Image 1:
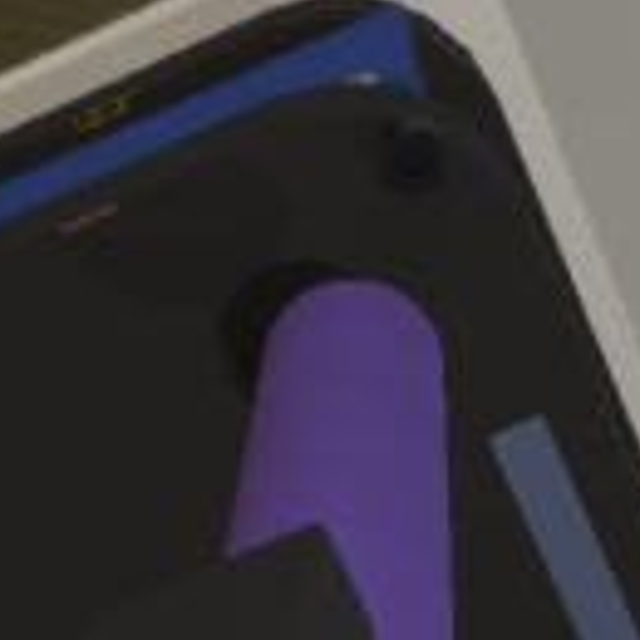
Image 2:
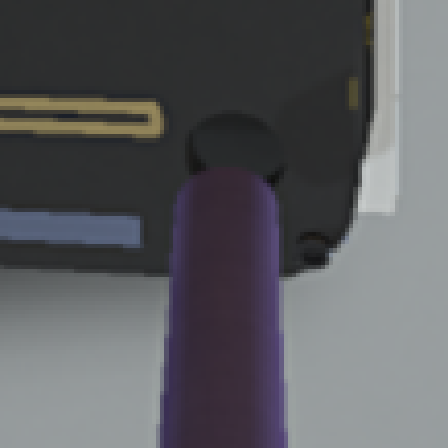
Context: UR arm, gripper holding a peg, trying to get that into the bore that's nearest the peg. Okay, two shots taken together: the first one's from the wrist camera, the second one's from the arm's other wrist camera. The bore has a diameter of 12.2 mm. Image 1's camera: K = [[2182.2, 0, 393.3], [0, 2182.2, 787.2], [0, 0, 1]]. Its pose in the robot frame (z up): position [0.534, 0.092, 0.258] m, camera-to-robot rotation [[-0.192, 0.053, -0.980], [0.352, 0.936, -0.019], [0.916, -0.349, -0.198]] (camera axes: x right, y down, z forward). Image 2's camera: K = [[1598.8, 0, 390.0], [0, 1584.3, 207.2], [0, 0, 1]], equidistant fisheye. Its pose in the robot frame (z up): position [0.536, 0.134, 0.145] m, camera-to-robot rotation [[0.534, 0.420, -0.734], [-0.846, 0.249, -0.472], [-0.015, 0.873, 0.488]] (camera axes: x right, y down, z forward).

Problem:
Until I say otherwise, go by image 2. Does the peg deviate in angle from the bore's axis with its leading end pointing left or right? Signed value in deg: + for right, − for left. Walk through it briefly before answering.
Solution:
Leading end at (226, 211)
30 mm back along its center line: (223, 356)
If it were straight, that would be at (178, 356)
The difference has a component of 42.8 px right
At about 9.98 px/mm, that's 42.8 / 9.98 = 4.3 mm
Its back end leans asin(4.3 / 30) = 8° that way, so its leading end points left
Answer: -8
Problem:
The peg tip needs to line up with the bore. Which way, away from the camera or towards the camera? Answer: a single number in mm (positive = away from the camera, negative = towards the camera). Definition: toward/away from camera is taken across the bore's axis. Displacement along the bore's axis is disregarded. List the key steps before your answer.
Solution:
Image 2: leading end at (226, 211), bore at (234, 157)
Image 1: leading end at (353, 368), bore at (304, 342)
Let g be the gap along the axis, d the offset away from image 2's camera, and s the offset to the right in image 2
s ≈ 1.1 mm
In image 2 it looks 6.3 mm out along the axis: 0.48 g + 0.87 d - 0.01 s = 6.3
In image 1 it looks 3.2 mm across the axis (right is positive): 1.0 d - 0.07 s = 3.2
Solving: g = 7.2 mm, d = 3.3 mm
Answer: -3.3
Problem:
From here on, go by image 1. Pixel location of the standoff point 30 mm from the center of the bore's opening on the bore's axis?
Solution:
(315, 565)
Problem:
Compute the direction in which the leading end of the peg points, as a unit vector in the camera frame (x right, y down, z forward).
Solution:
[0.01, -0.48, 0.88]
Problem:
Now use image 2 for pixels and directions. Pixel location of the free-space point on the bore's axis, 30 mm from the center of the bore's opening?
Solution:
(189, 290)
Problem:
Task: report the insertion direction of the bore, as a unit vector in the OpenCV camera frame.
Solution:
[0.07, -0.49, 0.87]
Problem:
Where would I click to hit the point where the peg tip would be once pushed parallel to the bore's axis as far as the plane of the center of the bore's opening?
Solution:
(235, 183)
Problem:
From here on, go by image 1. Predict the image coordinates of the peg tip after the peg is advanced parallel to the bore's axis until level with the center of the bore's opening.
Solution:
(349, 323)
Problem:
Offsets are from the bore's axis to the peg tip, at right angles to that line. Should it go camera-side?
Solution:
No.
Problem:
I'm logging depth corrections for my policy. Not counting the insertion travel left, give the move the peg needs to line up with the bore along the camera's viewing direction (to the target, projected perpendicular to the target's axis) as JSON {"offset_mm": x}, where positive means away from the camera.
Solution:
{"offset_mm": 1.2}
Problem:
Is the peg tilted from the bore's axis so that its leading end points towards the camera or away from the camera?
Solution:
away
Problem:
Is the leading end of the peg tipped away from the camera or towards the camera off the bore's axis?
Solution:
away
